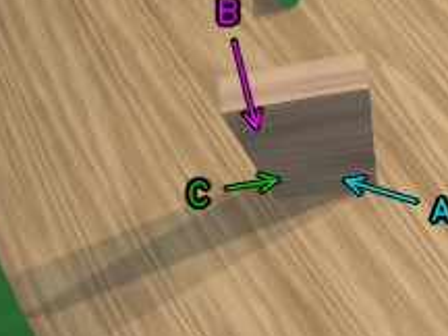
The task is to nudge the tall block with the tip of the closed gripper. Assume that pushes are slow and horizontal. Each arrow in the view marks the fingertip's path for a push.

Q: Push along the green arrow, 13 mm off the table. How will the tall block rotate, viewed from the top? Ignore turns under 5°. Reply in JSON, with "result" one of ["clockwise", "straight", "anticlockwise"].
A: {"result": "straight"}
